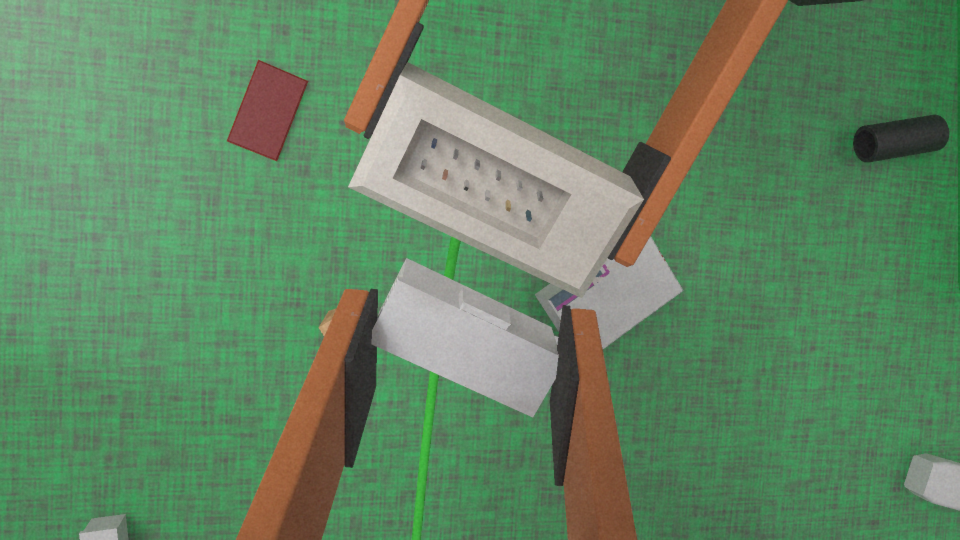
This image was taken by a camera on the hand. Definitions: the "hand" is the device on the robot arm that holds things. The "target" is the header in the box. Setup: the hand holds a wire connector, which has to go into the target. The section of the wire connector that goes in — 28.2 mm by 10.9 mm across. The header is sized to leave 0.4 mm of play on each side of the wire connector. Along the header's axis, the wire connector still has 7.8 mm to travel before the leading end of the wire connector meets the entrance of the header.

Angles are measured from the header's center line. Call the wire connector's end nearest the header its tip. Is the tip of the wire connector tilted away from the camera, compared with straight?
Yes
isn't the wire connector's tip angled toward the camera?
no
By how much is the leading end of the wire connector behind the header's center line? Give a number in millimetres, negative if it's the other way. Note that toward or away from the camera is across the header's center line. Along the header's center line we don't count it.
22
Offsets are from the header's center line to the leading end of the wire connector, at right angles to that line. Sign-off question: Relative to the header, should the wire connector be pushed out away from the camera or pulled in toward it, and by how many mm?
In toward the camera, 22 mm
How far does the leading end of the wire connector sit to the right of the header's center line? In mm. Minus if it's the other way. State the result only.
-2
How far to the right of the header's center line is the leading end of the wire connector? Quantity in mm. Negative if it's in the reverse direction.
-2
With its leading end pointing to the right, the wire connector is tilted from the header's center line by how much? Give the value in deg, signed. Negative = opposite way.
-2
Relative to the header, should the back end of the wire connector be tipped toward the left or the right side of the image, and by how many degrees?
Toward the left side, 2 degrees
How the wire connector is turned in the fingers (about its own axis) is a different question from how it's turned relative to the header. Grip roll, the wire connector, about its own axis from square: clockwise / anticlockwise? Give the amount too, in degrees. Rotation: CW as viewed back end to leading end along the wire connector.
Clockwise, 23 deg
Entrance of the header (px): (482, 186)
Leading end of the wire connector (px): (465, 318)
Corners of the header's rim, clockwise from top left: (421, 118), (571, 194), (539, 249), (392, 178)
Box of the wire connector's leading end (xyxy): [379, 257, 551, 377]
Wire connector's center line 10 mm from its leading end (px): (466, 340)
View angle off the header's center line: 18 deg
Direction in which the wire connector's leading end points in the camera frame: [-0.04, -0.29, 0.96]
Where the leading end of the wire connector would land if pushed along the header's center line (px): (466, 299)
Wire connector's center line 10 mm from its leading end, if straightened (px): (464, 346)
